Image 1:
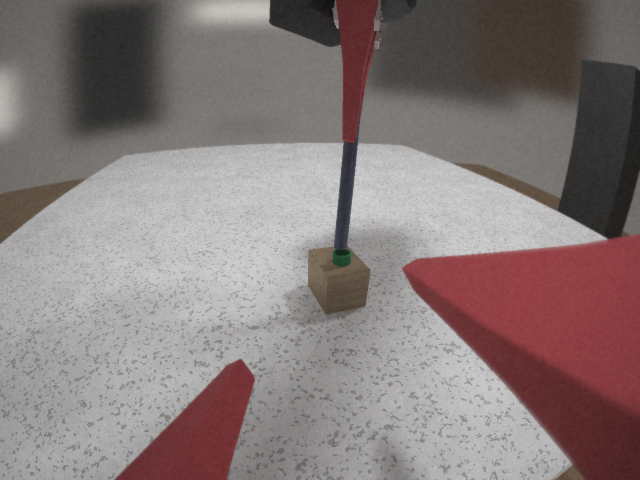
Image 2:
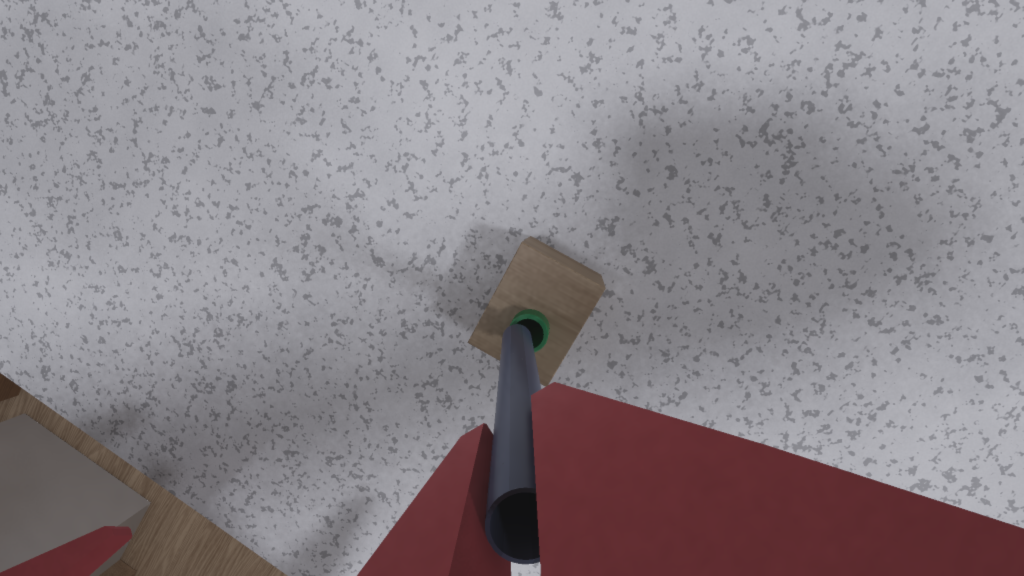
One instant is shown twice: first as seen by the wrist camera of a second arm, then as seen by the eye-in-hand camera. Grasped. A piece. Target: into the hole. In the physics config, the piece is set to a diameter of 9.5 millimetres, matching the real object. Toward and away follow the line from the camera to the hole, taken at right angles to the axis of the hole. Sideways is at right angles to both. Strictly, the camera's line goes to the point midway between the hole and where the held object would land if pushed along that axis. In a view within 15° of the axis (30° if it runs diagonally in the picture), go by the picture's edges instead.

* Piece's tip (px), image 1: (340, 247)
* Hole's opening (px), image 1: (342, 252)
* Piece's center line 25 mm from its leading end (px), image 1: (343, 212)
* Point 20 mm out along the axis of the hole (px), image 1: (344, 226)
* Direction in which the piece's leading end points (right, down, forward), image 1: [-0.08, 0.95, 0.30]
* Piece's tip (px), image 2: (516, 338)
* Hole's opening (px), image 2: (527, 334)
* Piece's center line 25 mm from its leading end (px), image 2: (517, 358)
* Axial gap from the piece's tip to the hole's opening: 4.9 mm
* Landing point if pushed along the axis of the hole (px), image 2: (518, 334)
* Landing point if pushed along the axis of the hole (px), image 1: (339, 253)
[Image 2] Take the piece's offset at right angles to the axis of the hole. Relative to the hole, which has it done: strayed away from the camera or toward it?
away
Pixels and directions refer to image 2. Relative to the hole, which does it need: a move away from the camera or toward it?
toward
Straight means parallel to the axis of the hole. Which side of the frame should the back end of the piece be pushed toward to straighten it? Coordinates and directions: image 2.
Left
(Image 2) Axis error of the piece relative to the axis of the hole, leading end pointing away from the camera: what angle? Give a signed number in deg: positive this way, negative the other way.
6
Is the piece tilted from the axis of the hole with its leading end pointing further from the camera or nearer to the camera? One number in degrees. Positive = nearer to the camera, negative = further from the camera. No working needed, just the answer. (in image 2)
-6
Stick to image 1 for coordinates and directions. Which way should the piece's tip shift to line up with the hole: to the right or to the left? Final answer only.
Right
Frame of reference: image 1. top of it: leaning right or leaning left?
right
